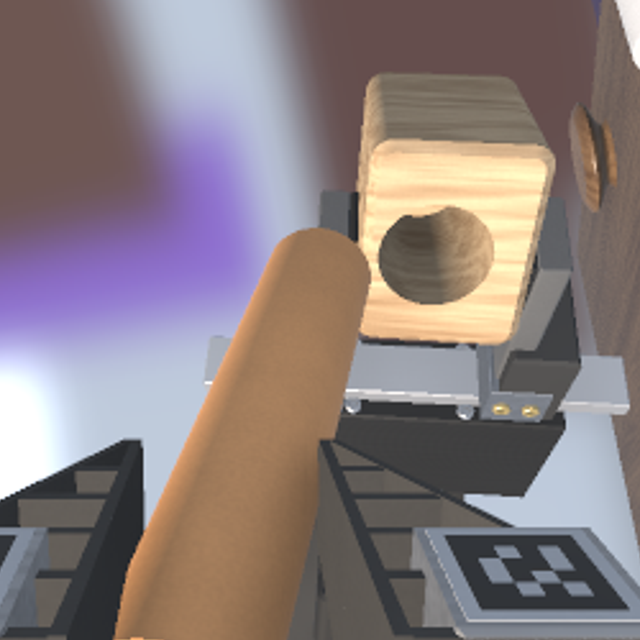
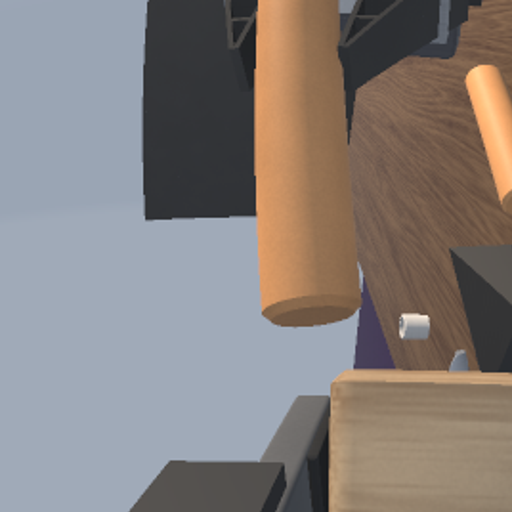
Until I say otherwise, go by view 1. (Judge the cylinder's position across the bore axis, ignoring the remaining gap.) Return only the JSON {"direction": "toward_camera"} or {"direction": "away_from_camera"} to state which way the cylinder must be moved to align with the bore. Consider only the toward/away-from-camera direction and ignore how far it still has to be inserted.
{"direction": "away_from_camera"}
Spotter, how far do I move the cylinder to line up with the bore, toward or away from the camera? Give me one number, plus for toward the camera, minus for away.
-6.8 mm
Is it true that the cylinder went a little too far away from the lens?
No
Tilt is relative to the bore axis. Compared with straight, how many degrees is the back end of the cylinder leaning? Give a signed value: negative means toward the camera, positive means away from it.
-2°
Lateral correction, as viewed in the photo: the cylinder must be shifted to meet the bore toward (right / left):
Right
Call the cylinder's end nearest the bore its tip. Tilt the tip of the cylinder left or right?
Left
